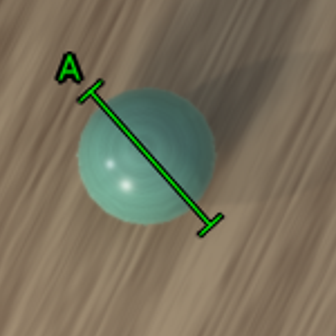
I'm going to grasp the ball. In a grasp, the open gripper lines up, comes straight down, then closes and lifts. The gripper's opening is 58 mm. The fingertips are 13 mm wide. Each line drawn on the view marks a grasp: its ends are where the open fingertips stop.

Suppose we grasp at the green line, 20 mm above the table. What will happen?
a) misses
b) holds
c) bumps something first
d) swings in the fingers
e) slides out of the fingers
b
